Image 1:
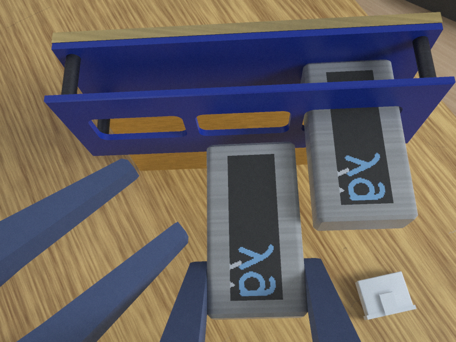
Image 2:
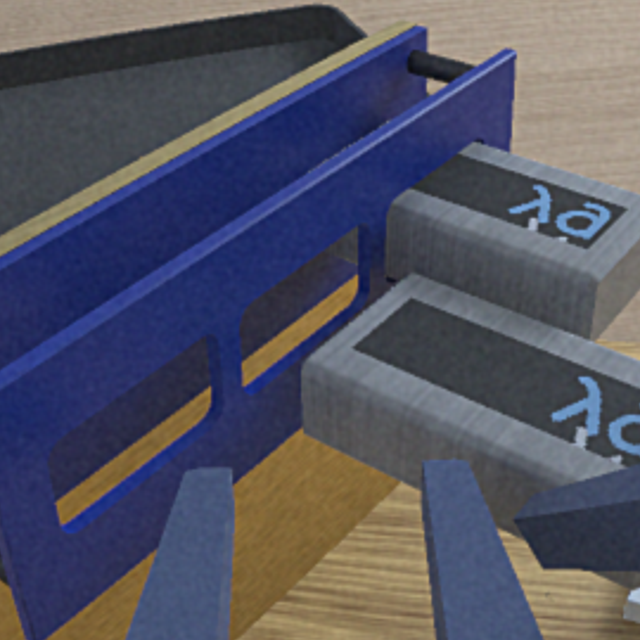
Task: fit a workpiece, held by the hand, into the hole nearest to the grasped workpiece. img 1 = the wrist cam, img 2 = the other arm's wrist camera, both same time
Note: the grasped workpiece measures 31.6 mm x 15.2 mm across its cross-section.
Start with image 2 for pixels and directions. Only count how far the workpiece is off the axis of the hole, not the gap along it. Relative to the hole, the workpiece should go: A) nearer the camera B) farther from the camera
A
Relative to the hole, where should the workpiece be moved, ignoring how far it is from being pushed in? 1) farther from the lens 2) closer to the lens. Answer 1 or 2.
2
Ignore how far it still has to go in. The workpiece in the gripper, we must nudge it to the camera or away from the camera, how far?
To the camera, 6 mm.
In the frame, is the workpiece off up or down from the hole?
down
